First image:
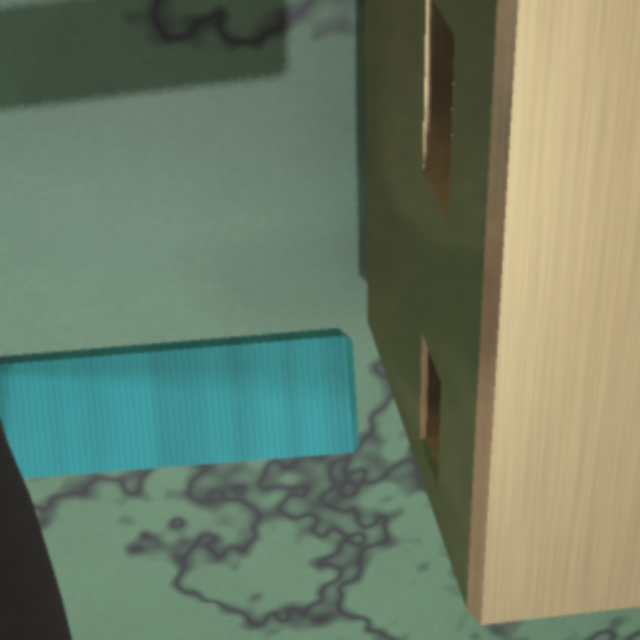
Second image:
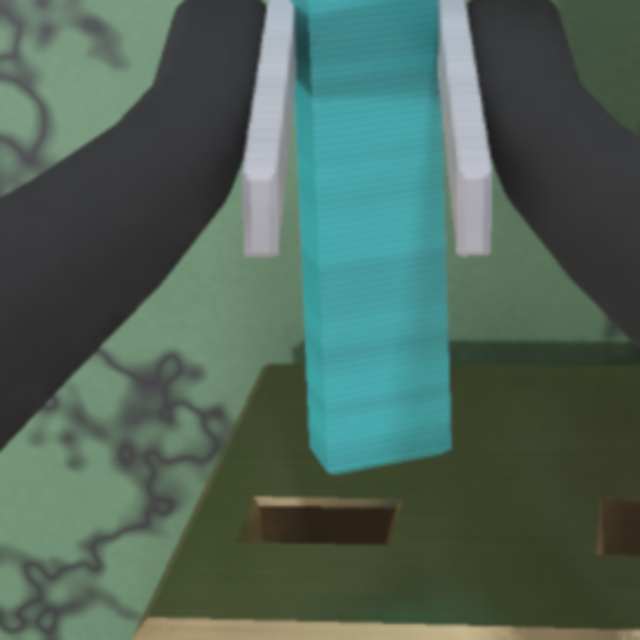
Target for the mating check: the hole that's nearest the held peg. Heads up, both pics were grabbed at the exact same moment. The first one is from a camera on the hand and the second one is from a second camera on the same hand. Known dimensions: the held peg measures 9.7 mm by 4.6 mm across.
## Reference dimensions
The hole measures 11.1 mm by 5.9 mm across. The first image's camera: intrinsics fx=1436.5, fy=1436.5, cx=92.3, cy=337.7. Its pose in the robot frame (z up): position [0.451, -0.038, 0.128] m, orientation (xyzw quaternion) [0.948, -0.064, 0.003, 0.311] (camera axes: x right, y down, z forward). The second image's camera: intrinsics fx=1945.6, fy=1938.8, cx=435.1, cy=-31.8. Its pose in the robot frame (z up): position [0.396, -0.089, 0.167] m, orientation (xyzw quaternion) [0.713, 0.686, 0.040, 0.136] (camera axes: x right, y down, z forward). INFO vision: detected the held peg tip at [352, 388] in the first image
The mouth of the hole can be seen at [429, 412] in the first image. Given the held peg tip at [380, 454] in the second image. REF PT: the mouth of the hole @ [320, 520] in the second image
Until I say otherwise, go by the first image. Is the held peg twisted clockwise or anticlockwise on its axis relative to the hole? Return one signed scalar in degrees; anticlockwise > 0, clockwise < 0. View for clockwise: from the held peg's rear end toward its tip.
+28.1
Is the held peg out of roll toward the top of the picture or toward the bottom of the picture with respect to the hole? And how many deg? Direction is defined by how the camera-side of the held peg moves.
28.1 degrees up
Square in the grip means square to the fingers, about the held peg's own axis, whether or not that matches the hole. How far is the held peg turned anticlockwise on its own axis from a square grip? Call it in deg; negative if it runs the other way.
+18.6
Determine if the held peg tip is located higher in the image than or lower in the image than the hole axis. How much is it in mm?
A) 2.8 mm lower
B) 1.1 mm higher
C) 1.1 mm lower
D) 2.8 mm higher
D
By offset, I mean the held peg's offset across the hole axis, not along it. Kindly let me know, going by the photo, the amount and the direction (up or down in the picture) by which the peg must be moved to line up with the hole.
Down, 2.8 mm
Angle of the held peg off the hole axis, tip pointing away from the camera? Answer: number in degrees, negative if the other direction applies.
-0.7
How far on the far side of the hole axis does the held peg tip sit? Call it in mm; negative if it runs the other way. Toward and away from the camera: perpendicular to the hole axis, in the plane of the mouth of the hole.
-5.5
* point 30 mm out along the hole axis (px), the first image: [87, 453]
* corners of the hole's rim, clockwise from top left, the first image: [423, 341], [439, 383], [436, 482], [421, 438]
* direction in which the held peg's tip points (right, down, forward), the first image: [1.00, -0.08, -0.05]
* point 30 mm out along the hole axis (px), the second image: [292, 159]
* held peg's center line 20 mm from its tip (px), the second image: [371, 204]
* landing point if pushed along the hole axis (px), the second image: [386, 538]
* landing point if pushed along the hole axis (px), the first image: [438, 378]
